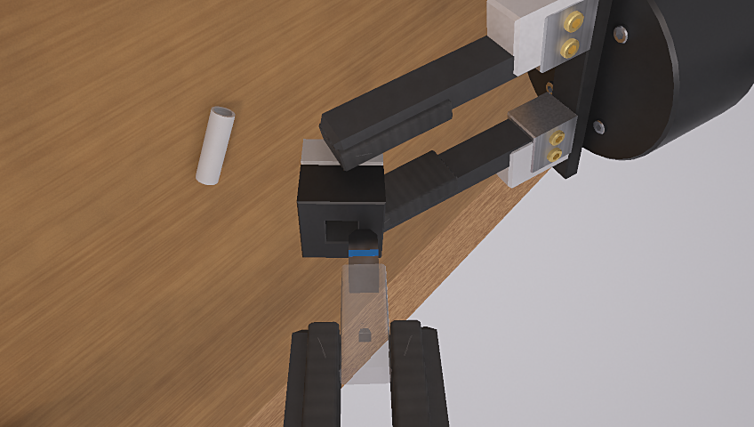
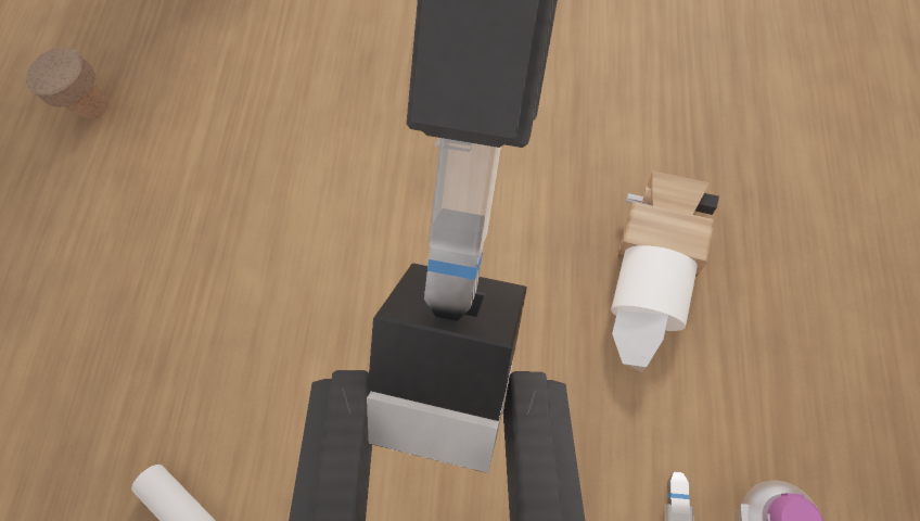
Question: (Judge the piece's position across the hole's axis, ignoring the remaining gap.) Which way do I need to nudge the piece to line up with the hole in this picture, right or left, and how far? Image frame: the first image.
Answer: Left, 5.5 mm
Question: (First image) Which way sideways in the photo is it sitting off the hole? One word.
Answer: right
